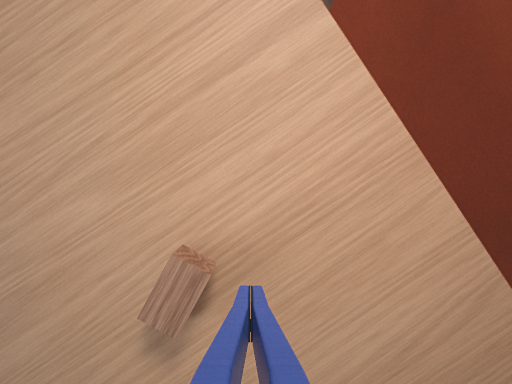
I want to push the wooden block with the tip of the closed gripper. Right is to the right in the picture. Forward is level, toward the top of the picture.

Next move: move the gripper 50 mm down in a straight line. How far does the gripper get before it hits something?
All the way
